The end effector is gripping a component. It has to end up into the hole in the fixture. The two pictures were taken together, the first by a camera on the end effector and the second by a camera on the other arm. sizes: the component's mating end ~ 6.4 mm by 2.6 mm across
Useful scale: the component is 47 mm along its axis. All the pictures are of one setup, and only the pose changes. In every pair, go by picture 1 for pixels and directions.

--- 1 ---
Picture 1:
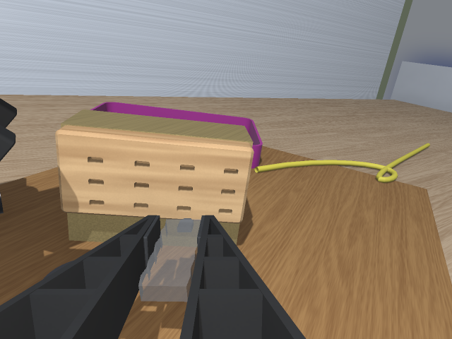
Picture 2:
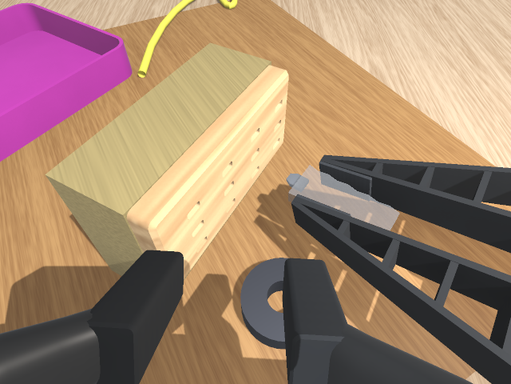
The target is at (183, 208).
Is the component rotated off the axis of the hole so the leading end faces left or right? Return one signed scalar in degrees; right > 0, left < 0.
8
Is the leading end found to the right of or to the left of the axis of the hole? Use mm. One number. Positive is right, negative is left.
2.2
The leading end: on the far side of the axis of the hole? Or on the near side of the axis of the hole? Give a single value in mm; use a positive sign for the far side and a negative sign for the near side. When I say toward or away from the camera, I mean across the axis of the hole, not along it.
-3.2
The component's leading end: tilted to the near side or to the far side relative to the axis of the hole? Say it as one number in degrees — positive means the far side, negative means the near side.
0
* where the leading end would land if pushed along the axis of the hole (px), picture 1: (188, 203)

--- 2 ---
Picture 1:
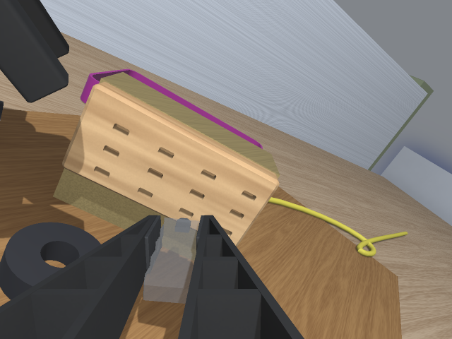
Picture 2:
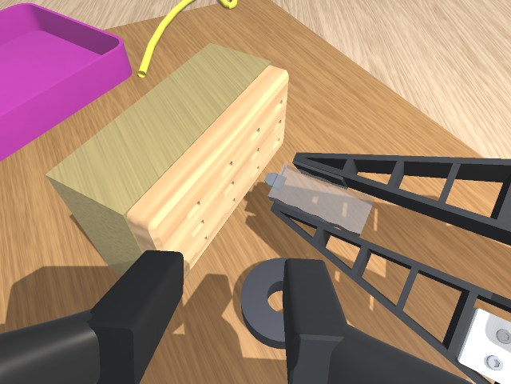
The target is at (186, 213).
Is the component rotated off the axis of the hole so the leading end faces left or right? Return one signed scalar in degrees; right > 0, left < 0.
0
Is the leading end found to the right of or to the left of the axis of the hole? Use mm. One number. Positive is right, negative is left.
0.0
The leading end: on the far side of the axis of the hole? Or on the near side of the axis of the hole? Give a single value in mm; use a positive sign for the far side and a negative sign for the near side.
0.3
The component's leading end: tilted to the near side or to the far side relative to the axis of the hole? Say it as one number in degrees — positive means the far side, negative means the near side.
0
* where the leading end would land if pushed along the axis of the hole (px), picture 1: (185, 213)

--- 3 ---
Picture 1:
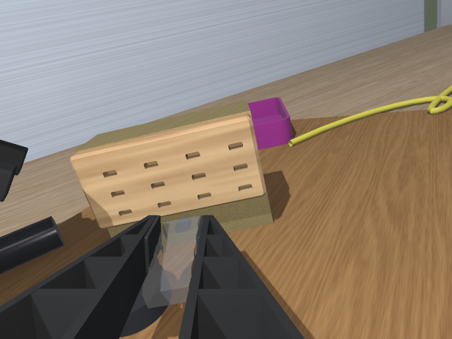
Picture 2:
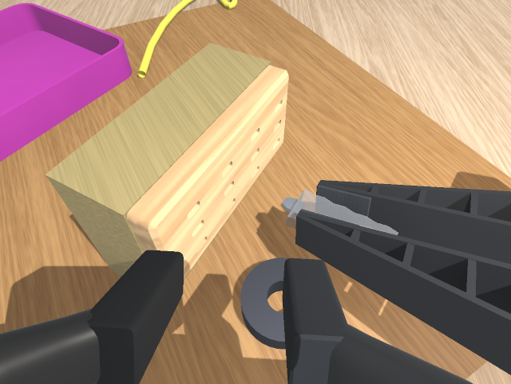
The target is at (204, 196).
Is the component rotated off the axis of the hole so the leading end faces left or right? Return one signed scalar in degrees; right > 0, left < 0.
-1
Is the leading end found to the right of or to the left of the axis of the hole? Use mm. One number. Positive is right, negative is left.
-7.4
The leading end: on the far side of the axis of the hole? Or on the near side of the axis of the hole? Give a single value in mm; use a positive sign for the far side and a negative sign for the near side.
3.7
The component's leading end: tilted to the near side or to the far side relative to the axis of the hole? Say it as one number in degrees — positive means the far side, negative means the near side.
-3
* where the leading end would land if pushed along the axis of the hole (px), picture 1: (189, 200)

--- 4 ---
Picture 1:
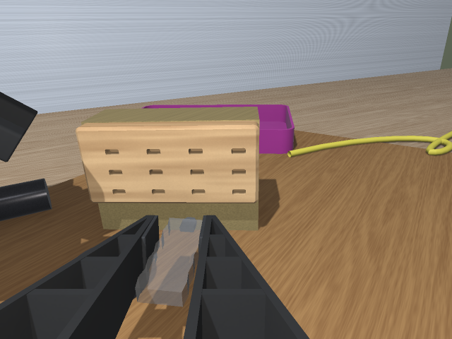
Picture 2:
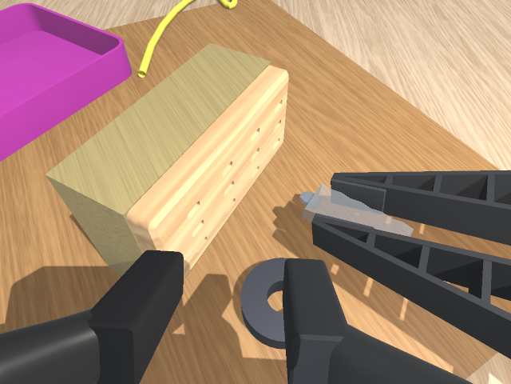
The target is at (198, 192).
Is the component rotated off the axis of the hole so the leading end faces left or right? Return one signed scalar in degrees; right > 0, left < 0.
3
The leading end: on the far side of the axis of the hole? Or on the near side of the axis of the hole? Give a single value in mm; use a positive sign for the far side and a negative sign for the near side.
1.9
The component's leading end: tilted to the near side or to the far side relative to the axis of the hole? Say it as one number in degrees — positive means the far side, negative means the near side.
-3
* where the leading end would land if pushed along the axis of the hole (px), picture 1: (198, 195)
